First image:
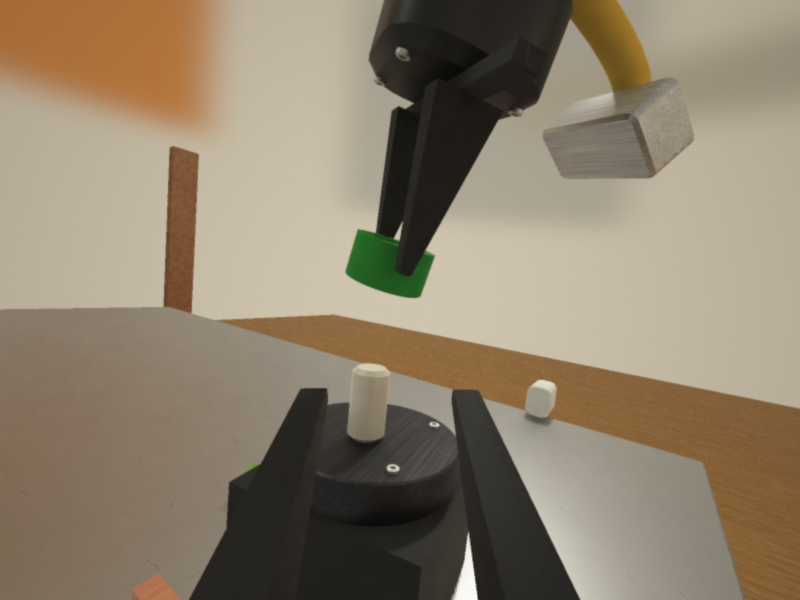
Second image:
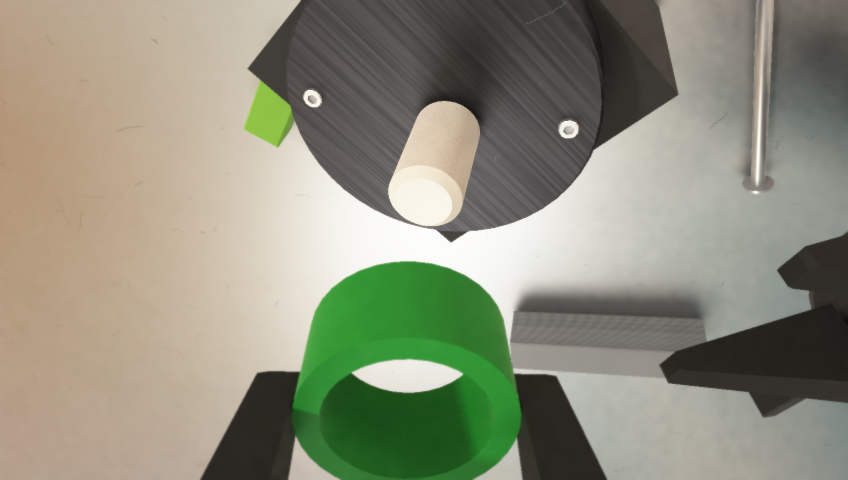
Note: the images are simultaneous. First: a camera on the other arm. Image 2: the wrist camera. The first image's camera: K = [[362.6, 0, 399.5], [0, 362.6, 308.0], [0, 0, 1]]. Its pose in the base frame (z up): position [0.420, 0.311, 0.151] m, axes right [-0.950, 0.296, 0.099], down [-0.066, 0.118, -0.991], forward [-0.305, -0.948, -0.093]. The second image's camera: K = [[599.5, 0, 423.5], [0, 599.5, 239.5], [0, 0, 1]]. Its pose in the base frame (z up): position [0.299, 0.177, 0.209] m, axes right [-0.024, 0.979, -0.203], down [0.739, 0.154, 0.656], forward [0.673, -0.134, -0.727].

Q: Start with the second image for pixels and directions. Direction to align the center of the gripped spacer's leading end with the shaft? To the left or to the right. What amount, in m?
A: left, 0.005 m

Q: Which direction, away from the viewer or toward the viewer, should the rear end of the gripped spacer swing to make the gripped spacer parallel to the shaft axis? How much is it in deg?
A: away, 12 deg

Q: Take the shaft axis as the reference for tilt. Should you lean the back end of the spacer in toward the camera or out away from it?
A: away

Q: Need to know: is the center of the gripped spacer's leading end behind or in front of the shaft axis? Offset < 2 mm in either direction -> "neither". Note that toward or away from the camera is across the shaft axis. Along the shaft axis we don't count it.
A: neither

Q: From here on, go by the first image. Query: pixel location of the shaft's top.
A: (371,367)

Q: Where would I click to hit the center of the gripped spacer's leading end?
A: (383,283)

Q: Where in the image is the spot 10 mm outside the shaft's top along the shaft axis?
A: (373,345)

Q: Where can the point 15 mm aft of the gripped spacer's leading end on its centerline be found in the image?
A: (394,249)

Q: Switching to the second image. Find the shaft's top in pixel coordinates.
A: (423,202)

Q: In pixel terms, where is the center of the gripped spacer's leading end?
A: (408,339)

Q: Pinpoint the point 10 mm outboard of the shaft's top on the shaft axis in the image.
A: (413,232)

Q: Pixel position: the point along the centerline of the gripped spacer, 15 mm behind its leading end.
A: (407,407)

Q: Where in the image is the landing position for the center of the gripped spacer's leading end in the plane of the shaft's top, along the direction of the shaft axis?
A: (446,205)

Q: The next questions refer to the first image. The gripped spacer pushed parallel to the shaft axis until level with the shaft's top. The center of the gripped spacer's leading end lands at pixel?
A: (375,370)

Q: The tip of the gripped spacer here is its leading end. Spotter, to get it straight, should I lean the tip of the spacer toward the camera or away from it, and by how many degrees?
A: Toward the camera, 9°

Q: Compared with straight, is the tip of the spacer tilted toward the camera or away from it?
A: The tip is tilted 9° away from the camera.
